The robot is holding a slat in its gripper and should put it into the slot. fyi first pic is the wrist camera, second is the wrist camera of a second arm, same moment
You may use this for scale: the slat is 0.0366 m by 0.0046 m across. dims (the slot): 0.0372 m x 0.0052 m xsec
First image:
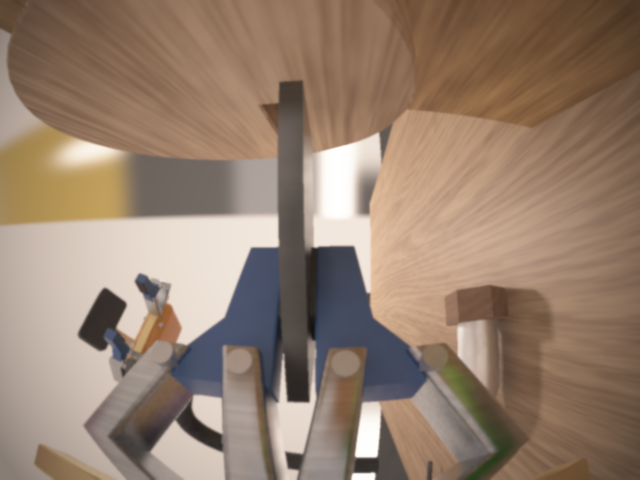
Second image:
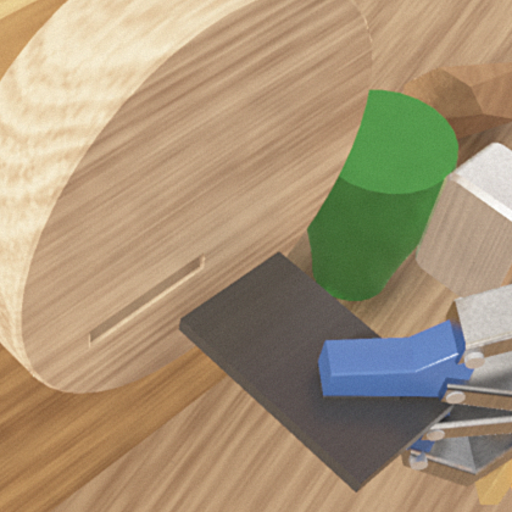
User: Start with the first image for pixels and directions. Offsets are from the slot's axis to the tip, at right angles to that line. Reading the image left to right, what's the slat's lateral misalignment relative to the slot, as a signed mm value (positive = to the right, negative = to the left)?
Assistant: +5 mm
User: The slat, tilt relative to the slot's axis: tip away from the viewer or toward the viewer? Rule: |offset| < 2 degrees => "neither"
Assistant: neither
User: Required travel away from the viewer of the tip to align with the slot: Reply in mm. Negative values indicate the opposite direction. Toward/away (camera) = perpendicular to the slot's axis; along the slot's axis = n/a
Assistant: 24
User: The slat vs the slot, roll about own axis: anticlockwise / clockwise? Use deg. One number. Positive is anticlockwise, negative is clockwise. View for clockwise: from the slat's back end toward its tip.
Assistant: -3
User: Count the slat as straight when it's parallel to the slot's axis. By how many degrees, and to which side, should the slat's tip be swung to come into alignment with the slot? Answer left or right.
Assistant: 2 degrees, right
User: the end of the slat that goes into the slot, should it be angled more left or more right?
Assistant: right
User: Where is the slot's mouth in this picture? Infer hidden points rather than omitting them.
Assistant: (282, 128)
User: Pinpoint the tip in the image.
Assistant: (299, 117)
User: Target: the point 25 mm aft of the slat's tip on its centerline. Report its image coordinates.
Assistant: (300, 216)
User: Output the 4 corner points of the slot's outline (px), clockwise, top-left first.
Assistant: (260, 105), (278, 104), (298, 144), (285, 144)
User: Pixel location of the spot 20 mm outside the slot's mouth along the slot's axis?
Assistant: (280, 185)
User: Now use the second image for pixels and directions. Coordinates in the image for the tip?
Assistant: (229, 289)
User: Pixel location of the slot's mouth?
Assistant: (148, 298)
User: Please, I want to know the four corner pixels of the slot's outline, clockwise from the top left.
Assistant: (91, 332), (203, 254), (201, 267), (92, 344)
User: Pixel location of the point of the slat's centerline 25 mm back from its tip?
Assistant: (297, 349)
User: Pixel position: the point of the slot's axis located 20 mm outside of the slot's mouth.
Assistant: (203, 348)
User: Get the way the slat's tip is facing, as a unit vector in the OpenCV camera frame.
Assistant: [-0.68, -0.63, 0.37]
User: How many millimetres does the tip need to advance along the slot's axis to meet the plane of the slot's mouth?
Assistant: 6 mm
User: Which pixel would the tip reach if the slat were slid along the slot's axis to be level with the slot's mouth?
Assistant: (212, 274)
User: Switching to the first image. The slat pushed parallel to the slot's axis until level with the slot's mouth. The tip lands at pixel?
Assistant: (300, 95)
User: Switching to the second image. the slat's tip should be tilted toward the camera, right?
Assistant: no
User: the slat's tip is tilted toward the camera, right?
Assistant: yes
